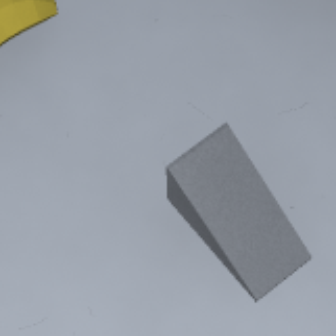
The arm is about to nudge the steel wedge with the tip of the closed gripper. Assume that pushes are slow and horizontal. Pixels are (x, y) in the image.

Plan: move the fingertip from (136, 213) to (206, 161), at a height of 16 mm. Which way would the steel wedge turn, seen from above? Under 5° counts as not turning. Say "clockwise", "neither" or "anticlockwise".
clockwise
